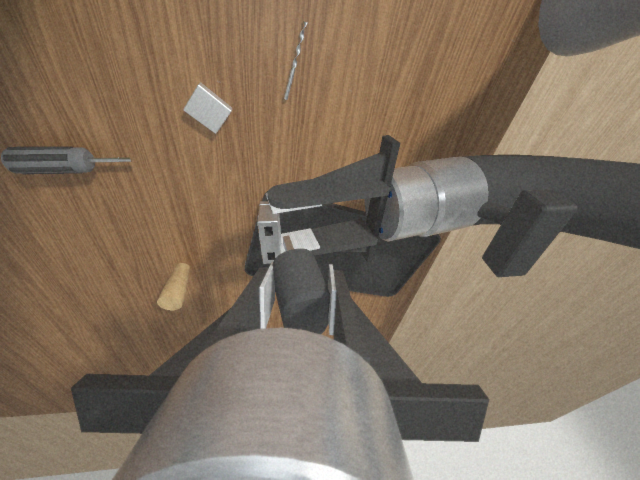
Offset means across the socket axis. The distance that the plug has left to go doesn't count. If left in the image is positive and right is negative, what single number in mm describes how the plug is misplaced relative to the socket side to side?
-10.8 mm

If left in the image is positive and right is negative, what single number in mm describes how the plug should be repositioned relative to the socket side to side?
+10.8 mm

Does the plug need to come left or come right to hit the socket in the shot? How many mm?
Left, 10.8 mm

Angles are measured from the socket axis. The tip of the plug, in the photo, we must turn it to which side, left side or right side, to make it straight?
right

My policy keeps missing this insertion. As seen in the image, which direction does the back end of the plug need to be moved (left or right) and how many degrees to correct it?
Left, 12 degrees

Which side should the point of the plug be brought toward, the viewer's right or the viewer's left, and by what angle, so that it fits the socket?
The viewer's right, 12°
